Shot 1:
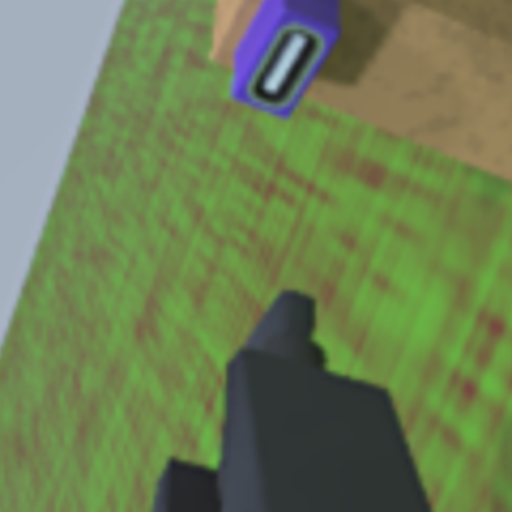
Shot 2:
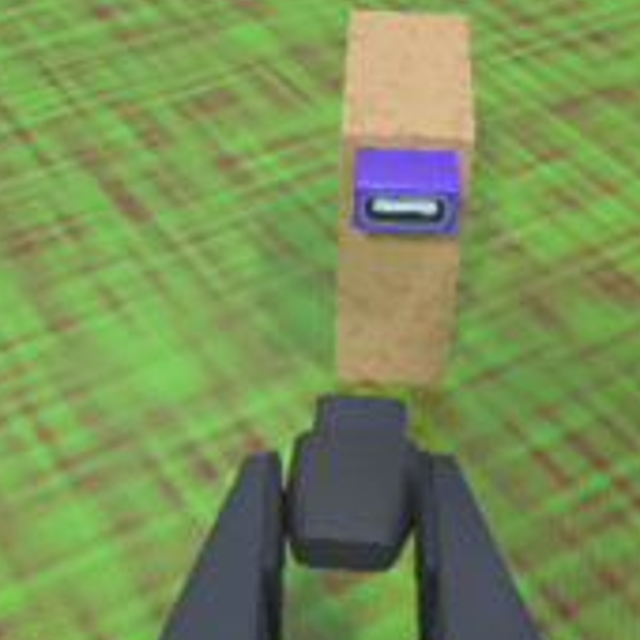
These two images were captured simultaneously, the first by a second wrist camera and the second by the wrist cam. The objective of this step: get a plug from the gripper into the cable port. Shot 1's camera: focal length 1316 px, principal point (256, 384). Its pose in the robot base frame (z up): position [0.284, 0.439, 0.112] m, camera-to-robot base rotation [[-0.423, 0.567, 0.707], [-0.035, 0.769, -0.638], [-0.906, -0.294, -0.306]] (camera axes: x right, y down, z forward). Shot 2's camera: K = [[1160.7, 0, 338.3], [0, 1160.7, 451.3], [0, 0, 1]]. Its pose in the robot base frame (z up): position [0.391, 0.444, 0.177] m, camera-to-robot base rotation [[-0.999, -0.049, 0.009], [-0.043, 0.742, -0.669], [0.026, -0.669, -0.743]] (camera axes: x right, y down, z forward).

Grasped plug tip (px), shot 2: (362, 406)
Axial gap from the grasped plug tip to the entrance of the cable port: 40.8 mm
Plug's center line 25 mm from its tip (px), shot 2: (344, 549)
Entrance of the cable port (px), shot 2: (404, 210)
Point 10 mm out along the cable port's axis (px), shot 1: (283, 114)
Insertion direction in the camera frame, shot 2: [0.04, -0.74, 0.67]
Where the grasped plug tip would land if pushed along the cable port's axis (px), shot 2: (369, 224)
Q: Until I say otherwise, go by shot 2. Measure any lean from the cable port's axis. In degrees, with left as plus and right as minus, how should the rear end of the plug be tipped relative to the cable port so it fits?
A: -3°
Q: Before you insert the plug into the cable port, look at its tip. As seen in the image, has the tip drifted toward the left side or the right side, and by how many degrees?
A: The right side, 3 degrees
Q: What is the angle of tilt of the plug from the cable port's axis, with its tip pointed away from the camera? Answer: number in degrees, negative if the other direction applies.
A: 1
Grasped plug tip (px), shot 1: (280, 321)
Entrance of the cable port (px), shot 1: (285, 67)
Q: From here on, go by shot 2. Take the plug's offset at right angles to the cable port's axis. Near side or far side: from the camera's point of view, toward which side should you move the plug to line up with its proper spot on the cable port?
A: Near side
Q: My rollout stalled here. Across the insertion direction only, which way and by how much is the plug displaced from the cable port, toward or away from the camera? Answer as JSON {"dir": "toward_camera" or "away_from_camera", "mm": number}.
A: {"dir": "away_from_camera", "mm": 2.8}
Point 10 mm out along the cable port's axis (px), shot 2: (404, 249)
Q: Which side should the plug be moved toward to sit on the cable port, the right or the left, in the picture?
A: right
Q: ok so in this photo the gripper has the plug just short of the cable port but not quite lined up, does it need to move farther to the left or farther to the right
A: farther to the right
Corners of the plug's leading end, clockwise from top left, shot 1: (283, 284), (321, 297), (278, 355), (242, 343)
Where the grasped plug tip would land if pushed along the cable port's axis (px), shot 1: (287, 104)
